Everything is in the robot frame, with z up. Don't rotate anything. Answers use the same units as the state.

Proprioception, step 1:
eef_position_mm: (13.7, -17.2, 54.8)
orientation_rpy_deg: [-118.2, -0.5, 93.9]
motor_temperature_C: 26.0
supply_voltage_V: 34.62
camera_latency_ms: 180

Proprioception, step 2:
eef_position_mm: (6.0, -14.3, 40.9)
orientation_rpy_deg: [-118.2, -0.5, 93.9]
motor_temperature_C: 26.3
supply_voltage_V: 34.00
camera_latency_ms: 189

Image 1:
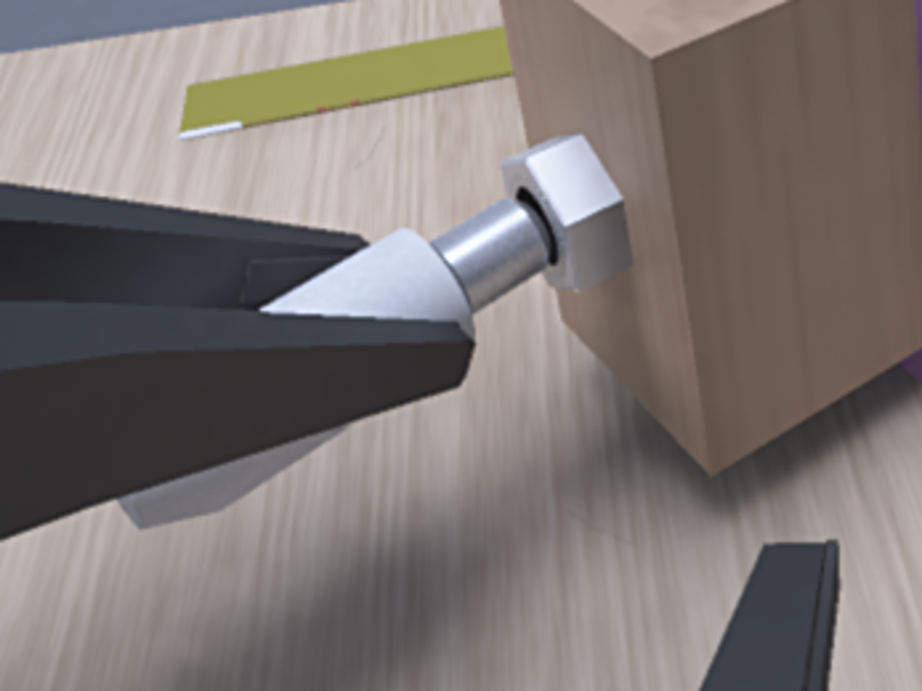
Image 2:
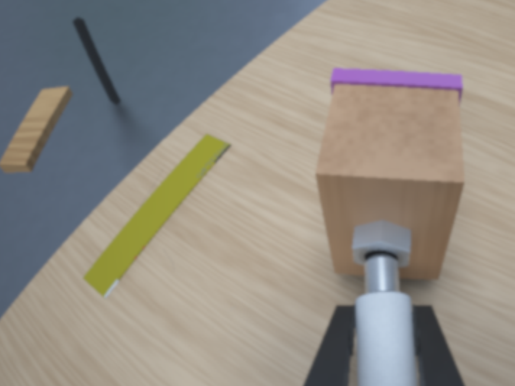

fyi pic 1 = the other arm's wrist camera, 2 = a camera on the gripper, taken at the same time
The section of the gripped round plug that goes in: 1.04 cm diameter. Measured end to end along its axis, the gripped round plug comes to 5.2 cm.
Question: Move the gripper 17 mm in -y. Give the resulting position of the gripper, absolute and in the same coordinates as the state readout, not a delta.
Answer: (6.0, -31.3, 40.9)

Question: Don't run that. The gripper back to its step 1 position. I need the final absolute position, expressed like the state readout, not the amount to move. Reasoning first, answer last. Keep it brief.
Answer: Now at (6.0, -14.3, 40.9)
Move by (7.7, -2.9, 13.9)
x: 6.0 + 7.7 = 13.7
y: -14.3 - 2.9 = -17.2
z: 40.9 + 13.9 = 54.8
Answer: (13.7, -17.2, 54.8)

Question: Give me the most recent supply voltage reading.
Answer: 34.00 V
